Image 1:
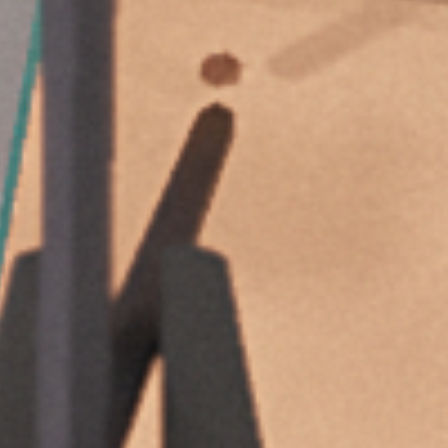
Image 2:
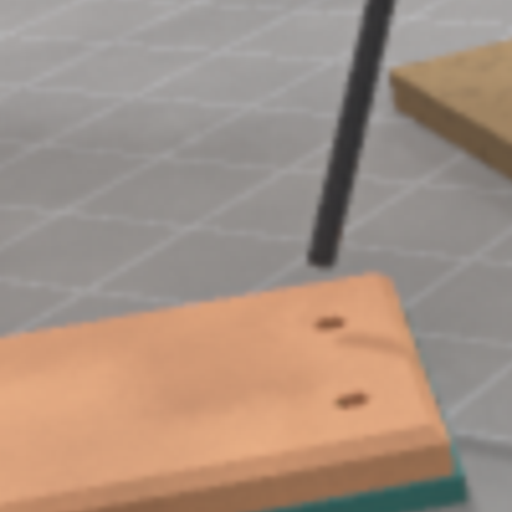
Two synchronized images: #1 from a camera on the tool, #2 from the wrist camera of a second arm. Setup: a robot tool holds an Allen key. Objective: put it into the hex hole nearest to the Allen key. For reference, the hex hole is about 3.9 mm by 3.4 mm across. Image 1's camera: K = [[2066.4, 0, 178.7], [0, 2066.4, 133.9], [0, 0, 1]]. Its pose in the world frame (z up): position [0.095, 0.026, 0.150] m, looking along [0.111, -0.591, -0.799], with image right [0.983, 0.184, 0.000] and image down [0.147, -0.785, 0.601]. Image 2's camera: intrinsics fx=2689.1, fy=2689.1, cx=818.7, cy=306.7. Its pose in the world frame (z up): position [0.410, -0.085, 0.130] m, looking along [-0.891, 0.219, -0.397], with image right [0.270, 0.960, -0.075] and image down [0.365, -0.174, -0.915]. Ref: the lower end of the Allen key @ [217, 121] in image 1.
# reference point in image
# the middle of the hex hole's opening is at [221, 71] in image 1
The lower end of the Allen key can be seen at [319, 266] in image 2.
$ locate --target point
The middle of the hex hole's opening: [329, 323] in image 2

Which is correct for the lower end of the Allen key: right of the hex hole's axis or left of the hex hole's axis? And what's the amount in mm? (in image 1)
left, 1 mm
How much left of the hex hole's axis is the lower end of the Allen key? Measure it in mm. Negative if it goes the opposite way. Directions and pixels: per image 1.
1
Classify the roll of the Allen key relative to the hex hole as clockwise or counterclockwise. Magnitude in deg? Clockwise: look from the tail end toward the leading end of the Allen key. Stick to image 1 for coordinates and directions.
Can't tell exactly from this view: somewhere between 15° clockwise and 16° counterclockwise. A closer look or another angle would help.
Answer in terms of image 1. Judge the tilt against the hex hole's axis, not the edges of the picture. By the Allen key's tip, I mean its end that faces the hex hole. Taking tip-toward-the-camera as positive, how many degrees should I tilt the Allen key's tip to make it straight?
24 degrees
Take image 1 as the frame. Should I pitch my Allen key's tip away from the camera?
No.
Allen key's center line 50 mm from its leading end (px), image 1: [141, 312]
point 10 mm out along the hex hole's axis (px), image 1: [224, 144]
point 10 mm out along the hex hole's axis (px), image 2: [316, 244]
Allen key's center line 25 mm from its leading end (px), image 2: [368, 55]
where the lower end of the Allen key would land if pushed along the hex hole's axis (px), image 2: [328, 322]
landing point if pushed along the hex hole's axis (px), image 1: [215, 71]
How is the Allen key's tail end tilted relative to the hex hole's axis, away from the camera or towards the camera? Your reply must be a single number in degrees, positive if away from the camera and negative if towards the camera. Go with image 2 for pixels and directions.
12
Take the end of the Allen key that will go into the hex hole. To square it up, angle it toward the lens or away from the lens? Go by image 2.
Away from the lens
